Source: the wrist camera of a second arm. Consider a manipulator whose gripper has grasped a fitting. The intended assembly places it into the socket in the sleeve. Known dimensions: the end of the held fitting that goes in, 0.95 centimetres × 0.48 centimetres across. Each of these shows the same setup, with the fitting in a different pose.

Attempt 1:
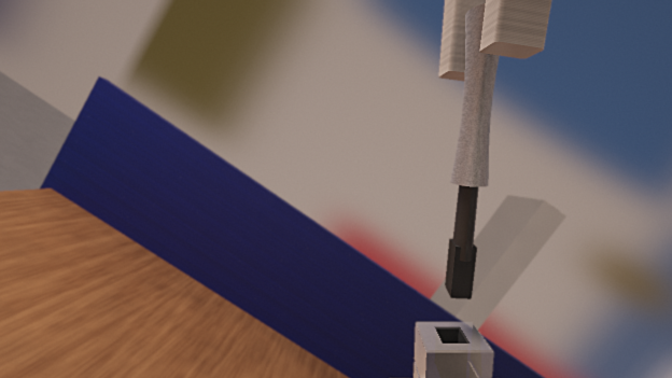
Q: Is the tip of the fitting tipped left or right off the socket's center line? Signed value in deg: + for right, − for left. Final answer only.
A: -2

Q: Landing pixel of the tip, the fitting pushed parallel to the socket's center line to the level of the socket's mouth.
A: (455, 328)

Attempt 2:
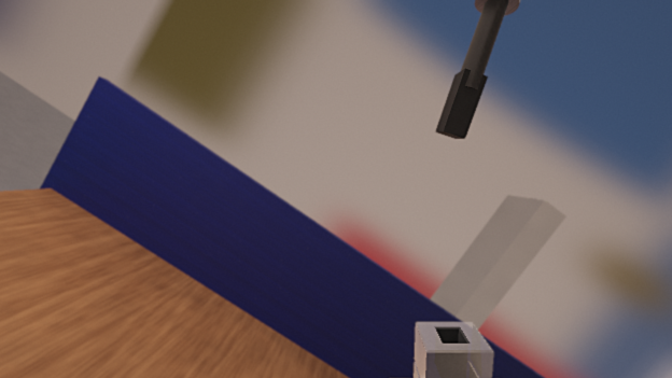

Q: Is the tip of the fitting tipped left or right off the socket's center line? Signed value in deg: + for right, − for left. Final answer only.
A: -17

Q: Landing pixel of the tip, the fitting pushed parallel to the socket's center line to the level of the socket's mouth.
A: (439, 334)

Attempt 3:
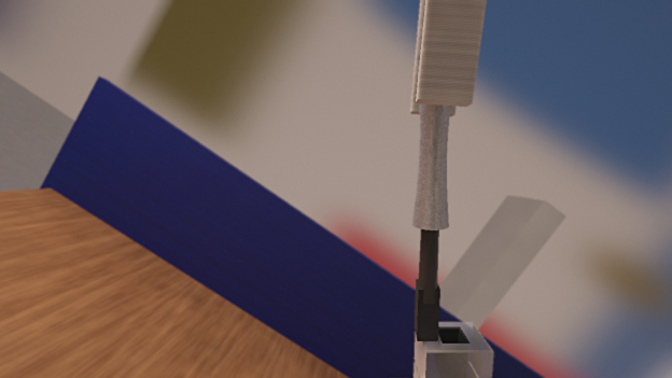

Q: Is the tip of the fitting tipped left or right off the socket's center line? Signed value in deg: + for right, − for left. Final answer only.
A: 0

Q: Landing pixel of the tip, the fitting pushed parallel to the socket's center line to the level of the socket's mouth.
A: (425, 334)

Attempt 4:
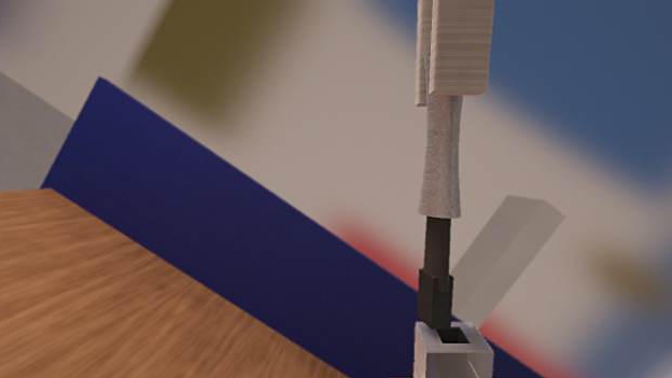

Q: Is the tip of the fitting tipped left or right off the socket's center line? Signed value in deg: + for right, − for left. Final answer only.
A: 0

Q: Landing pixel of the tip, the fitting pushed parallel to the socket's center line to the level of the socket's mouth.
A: (432, 331)

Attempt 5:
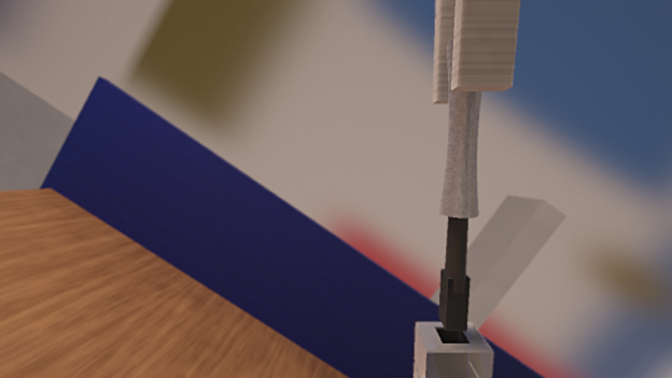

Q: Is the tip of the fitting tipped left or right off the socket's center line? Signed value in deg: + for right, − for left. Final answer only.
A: 0

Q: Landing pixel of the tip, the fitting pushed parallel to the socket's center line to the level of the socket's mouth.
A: (451, 334)

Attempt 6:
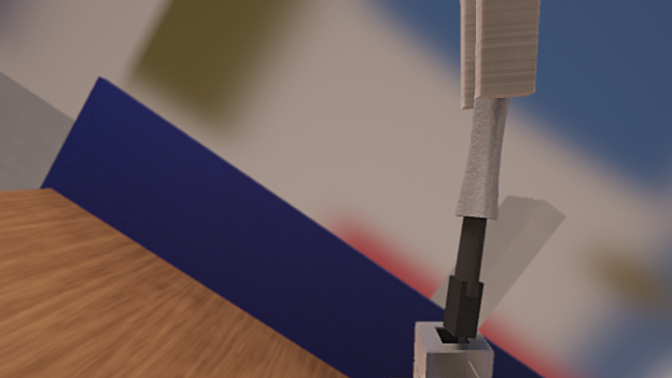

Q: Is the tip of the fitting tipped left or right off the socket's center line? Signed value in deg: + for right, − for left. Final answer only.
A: -5

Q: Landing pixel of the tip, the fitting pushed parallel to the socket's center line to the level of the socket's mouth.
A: (457, 342)

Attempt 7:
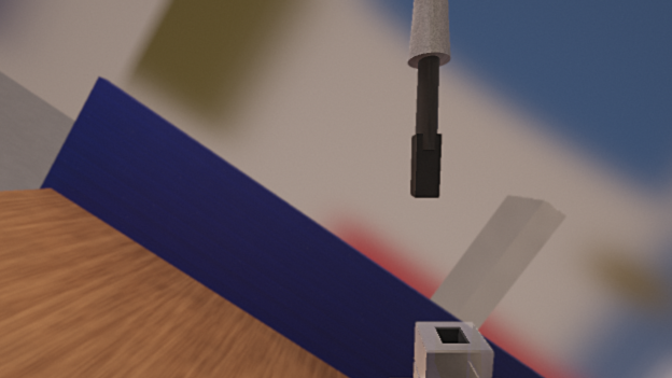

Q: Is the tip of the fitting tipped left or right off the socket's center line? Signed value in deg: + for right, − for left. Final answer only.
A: 0

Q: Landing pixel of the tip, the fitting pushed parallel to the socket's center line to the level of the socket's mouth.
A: (418, 343)
